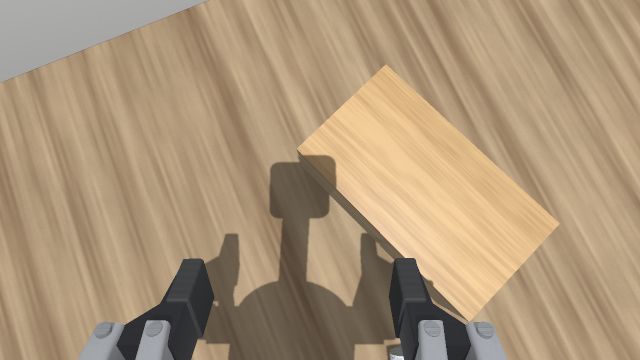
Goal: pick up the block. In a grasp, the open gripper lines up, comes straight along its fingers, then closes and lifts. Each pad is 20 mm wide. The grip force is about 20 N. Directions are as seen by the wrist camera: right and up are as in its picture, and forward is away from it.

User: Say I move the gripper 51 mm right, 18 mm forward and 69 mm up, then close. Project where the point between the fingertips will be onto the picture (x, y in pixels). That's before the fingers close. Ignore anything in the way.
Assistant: (422, 104)

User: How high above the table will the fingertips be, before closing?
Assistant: 64 mm

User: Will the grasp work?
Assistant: No.
